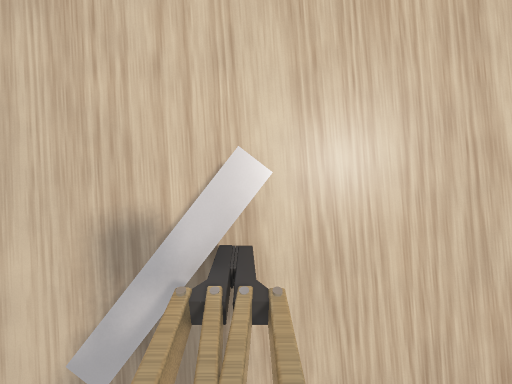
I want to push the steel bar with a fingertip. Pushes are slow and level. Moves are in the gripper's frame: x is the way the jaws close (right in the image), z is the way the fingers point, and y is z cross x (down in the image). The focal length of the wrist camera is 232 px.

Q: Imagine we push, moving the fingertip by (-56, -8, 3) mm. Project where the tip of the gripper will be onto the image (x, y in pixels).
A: (145, 240)

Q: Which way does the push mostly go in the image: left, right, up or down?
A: left

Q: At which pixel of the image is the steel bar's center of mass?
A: (180, 260)

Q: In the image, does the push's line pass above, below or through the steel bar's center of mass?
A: Above it

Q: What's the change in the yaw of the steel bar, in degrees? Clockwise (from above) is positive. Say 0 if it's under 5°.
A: -25

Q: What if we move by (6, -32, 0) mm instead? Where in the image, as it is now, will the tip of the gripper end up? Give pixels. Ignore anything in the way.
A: (245, 208)

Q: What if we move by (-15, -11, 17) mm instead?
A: (214, 226)
